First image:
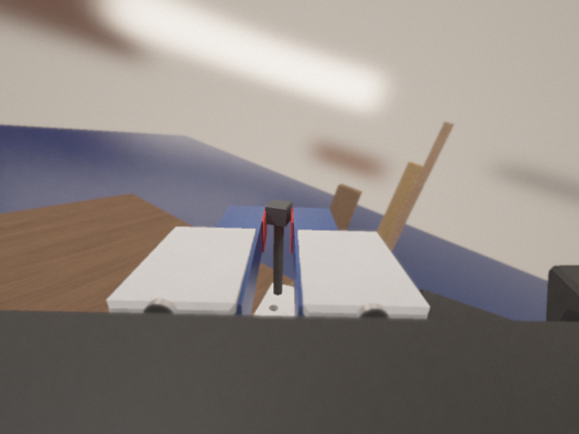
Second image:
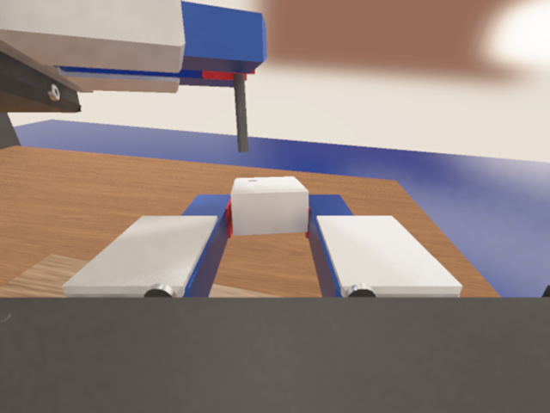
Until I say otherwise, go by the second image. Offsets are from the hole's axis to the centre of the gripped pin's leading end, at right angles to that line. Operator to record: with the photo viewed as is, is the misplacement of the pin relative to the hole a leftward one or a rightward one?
Leftward

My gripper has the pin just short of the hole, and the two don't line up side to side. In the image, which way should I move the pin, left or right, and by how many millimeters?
Right, 3.1 mm

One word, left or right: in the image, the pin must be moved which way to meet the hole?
right

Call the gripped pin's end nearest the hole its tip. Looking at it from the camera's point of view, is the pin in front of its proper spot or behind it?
front
